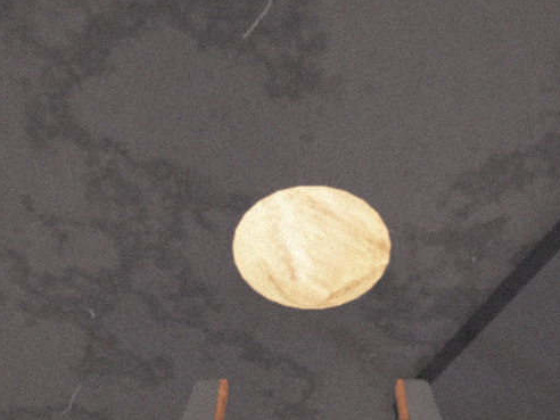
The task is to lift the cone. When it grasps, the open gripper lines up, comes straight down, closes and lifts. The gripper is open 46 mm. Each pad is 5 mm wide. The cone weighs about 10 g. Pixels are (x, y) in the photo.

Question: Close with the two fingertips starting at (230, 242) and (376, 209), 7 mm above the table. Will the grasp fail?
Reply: Yes.
